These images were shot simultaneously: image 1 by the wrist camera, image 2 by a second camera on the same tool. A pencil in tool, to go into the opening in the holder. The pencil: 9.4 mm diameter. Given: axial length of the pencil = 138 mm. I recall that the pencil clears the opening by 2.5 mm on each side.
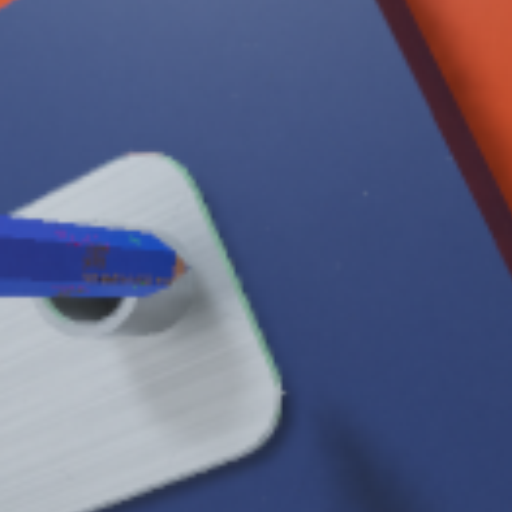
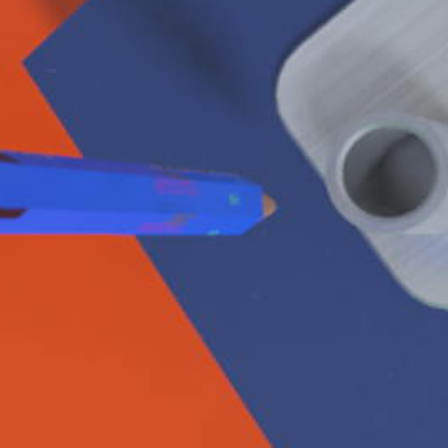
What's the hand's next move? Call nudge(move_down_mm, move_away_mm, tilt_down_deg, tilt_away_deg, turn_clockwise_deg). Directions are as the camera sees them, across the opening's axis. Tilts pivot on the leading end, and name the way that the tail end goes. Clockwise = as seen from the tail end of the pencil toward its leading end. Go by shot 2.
nudge(-7.2, -16.6, 0, 0, 0)
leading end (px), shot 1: x=186, y=267
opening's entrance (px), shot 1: x=83, y=278
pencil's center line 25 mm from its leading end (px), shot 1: x=123, y=263
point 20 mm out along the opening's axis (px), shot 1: x=27, y=276
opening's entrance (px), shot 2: x=386, y=172
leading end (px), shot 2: x=275, y=206
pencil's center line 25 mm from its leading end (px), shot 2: x=214, y=203
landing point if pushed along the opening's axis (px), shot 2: x=280, y=207
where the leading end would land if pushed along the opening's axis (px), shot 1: x=191, y=268
